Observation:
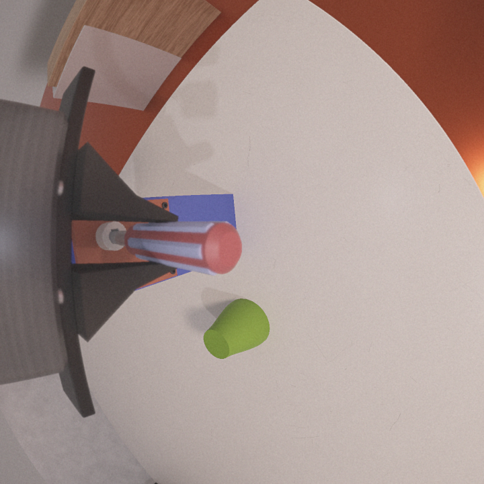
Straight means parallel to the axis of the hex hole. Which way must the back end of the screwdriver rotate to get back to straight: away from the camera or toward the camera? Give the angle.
Away from the camera, 5.6°
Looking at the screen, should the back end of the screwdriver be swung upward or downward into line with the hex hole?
upward
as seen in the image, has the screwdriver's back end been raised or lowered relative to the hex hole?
it's been lowered.
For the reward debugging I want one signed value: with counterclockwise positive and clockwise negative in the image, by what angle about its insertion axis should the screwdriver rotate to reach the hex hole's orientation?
9.4°
